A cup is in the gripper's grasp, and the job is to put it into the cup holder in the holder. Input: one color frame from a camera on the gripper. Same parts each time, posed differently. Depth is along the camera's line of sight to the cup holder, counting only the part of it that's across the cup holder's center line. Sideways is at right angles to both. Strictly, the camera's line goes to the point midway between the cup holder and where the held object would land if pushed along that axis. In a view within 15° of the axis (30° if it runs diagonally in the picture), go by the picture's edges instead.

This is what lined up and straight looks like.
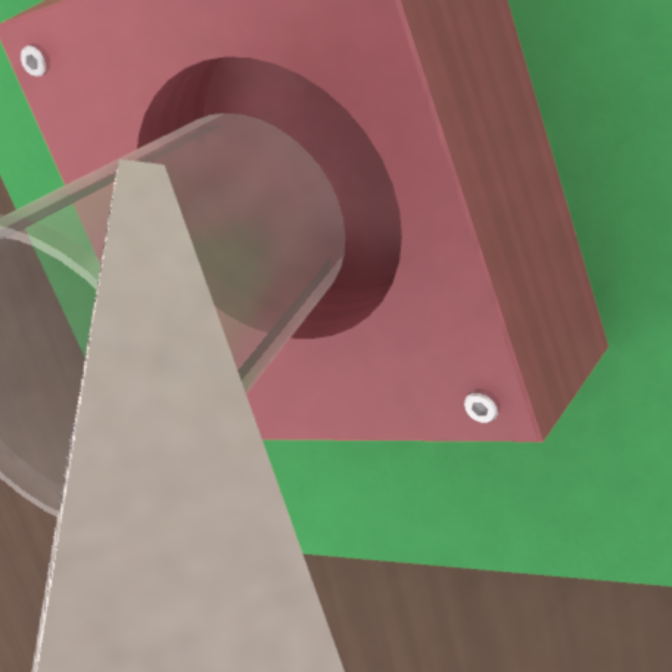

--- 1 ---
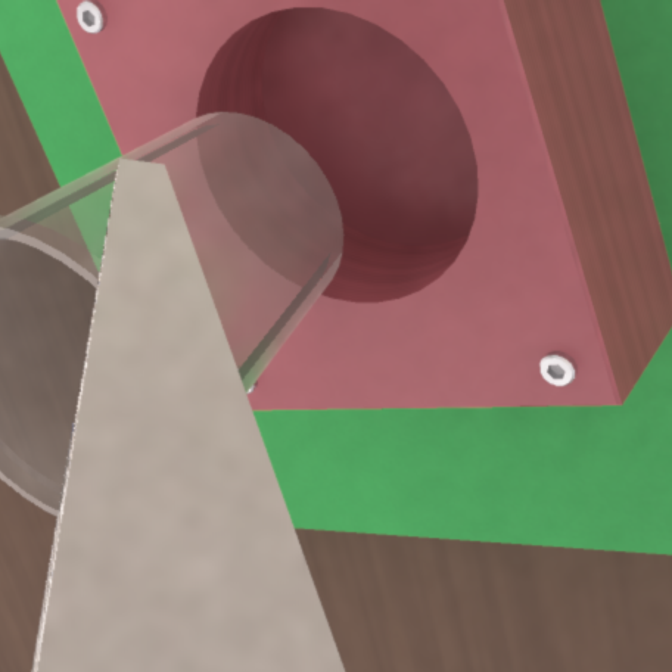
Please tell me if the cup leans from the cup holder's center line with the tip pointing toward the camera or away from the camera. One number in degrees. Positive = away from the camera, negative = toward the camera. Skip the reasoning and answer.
0.3
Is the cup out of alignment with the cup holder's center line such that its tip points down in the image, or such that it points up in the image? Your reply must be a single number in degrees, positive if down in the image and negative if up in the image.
-0.6
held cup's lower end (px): x=247, y=213
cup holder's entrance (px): x=327, y=163

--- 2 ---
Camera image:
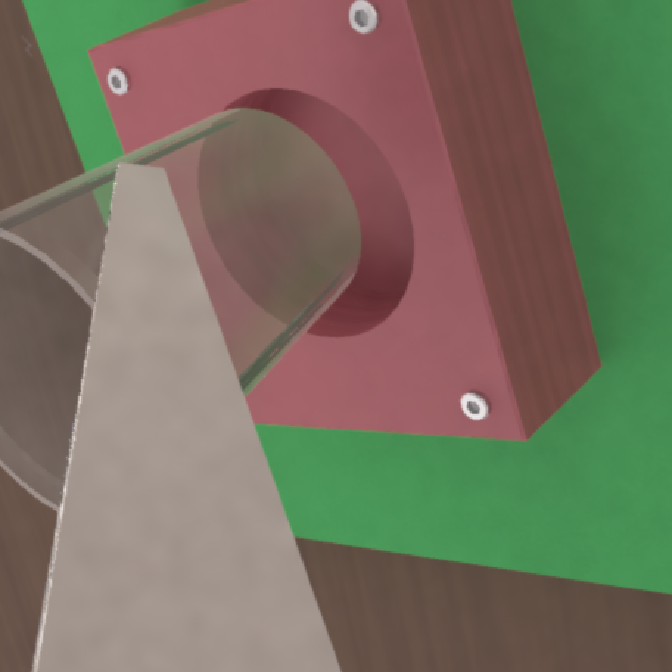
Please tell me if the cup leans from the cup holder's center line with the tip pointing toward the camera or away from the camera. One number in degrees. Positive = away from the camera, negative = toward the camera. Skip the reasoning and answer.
-1.9
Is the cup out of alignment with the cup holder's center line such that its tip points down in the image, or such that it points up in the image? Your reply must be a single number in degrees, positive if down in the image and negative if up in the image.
-3.4
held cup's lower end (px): x=268, y=211
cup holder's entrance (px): x=299, y=217

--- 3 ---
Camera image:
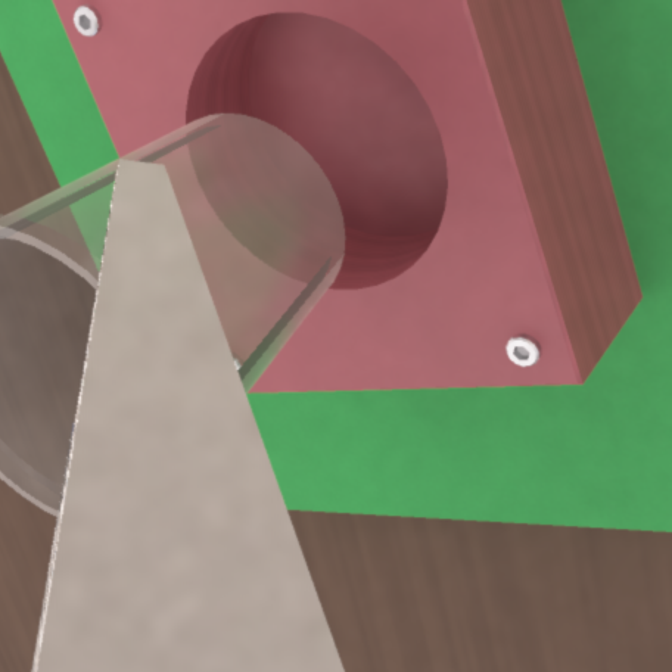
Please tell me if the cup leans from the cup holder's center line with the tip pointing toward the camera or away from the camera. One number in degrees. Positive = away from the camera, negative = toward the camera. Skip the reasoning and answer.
0.0
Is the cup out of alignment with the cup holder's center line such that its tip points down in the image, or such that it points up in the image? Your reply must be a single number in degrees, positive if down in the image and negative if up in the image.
0.0
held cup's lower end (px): x=249, y=214
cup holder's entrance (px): x=308, y=158

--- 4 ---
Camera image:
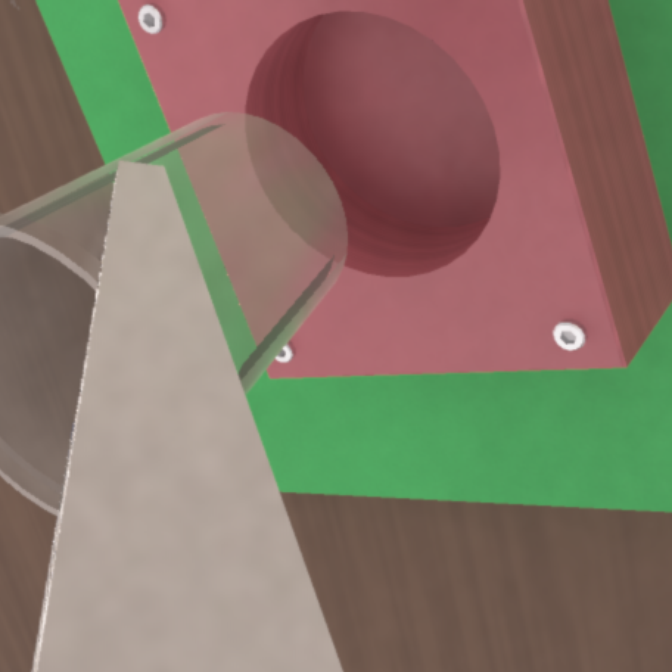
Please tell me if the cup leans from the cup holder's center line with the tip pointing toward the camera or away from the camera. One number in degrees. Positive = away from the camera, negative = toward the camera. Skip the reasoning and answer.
-0.4
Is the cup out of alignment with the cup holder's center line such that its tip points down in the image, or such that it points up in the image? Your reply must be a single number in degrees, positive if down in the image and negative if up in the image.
-0.1
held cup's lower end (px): x=252, y=214
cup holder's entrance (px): x=364, y=151

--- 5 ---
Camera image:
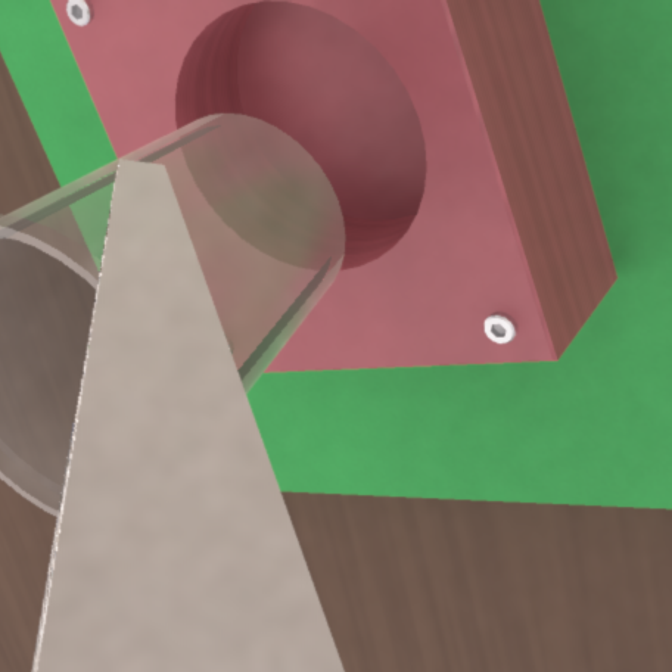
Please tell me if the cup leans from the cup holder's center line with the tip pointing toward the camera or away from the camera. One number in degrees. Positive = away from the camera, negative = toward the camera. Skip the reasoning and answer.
0.0
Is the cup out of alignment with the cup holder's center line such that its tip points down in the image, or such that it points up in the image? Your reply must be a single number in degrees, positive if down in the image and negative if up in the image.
0.0
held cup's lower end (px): x=249, y=214
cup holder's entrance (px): x=293, y=143

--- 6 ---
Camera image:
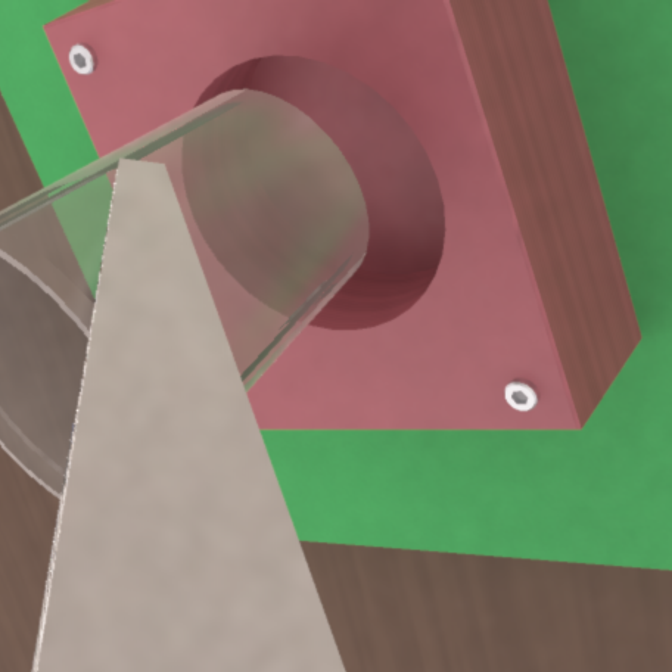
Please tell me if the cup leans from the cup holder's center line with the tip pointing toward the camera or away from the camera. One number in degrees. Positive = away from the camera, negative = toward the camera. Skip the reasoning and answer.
-11.2
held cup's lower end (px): x=277, y=191
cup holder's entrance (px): x=305, y=200
